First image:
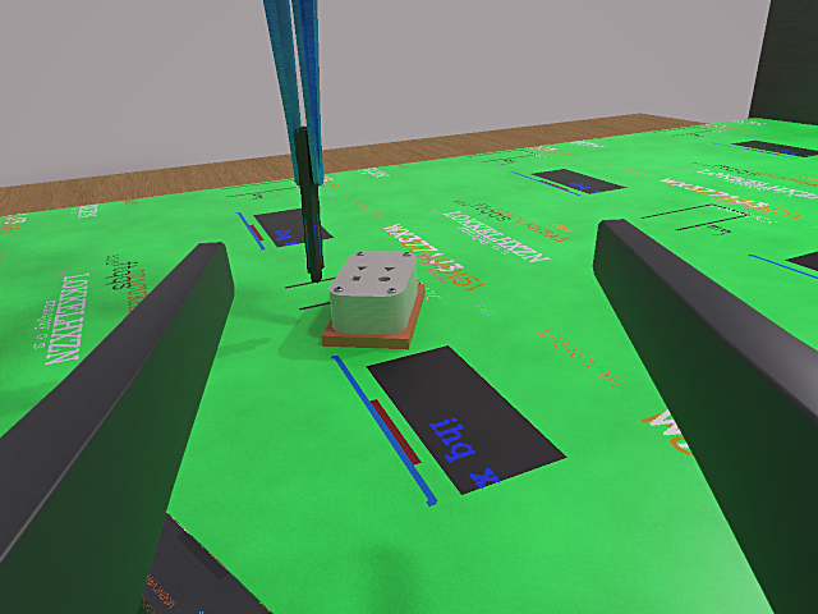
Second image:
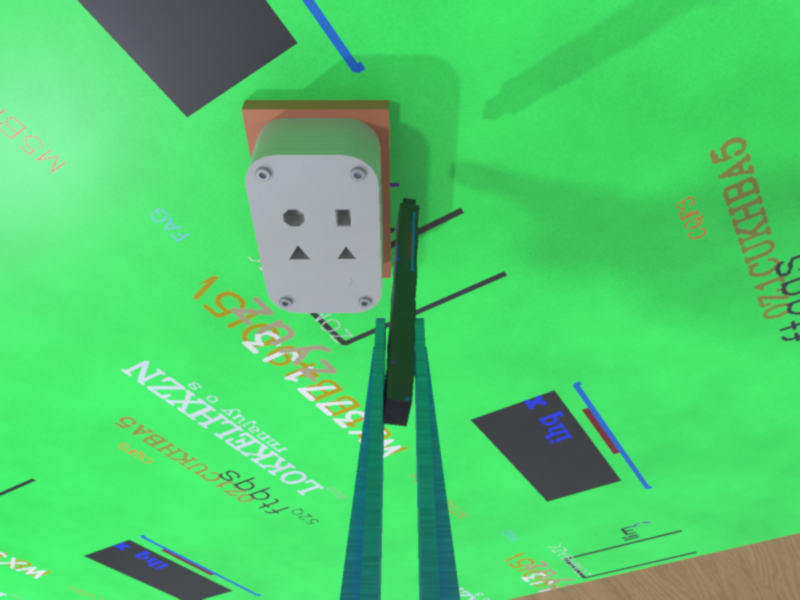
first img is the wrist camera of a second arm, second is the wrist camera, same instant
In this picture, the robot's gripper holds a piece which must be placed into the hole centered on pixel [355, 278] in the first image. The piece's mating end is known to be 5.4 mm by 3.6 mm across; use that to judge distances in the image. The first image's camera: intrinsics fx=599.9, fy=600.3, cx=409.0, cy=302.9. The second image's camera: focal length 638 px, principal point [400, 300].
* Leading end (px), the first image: [316, 280]
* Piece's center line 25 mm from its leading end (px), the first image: [312, 232]
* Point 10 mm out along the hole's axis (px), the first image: [354, 259]
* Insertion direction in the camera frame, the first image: [0.04, 0.91, 0.42]
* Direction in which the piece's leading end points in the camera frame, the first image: [0.00, 0.89, 0.46]
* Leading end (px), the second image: [408, 206]
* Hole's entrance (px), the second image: [343, 218]
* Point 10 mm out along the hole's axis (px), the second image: [341, 240]
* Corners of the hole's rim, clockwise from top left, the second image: [336, 209], [350, 209], [351, 226], [337, 226]
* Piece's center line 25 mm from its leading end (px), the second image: [405, 261]
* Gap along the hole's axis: 0.3 mm
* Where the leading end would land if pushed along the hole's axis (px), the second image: [408, 205]
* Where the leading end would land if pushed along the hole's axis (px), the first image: [316, 281]
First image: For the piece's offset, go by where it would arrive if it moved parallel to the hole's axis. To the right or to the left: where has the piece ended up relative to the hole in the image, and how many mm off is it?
To the left, 18.9 mm
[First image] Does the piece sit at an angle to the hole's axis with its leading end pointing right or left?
Left
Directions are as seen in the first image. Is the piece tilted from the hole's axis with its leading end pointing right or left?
Left
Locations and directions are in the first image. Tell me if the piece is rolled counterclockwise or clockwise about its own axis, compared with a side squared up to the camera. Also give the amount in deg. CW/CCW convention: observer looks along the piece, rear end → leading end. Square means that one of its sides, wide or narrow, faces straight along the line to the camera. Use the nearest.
Hard to tell from this view: probably between 39° clockwise and 14° counterclockwise. A closer look or another angle would help.
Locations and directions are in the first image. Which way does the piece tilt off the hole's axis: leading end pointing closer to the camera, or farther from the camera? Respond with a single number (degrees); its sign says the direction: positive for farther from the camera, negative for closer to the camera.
3
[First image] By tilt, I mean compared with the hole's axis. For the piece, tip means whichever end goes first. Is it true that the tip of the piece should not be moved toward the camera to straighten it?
No
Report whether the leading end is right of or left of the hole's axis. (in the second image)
Right
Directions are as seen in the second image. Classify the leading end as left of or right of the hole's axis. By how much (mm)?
18.1 mm right
